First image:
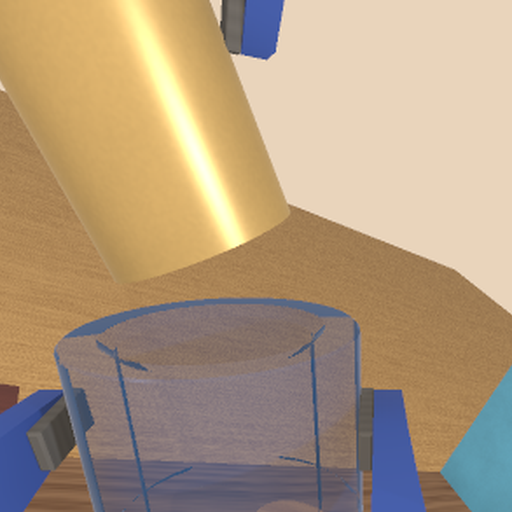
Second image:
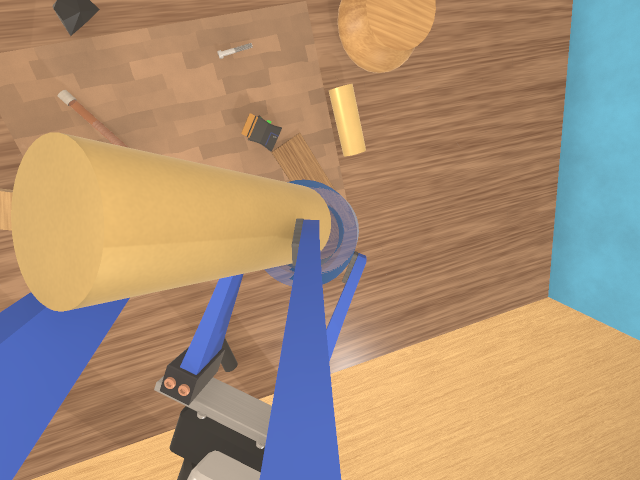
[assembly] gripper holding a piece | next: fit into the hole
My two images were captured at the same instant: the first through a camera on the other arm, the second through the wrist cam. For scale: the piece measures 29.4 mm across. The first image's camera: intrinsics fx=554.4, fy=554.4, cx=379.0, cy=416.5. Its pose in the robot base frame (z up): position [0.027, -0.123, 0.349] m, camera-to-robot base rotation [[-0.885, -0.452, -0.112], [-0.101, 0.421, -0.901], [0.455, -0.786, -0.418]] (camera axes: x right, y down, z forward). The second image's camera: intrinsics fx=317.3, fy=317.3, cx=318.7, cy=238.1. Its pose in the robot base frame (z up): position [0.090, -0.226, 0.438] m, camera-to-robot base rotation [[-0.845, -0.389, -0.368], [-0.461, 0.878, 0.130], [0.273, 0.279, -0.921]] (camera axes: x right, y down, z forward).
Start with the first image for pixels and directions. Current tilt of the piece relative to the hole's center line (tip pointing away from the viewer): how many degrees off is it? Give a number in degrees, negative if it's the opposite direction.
0.6
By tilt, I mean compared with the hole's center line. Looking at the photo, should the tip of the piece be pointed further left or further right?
It should be pointed further left.
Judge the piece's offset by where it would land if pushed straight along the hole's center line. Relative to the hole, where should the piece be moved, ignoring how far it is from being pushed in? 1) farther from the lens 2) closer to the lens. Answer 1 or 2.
2
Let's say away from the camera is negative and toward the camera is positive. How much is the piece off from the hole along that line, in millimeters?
-5 mm
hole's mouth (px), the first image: (216, 329)
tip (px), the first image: (204, 244)
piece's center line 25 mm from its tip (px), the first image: (120, 67)
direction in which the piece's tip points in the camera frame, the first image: [0.30, 0.82, 0.49]
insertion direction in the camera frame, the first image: [0.00, 0.91, 0.42]
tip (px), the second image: (296, 223)
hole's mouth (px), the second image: (302, 234)
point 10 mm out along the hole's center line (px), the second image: (297, 235)
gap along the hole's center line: 13 mm
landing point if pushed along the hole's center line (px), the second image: (302, 223)
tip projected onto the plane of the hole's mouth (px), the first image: (214, 321)
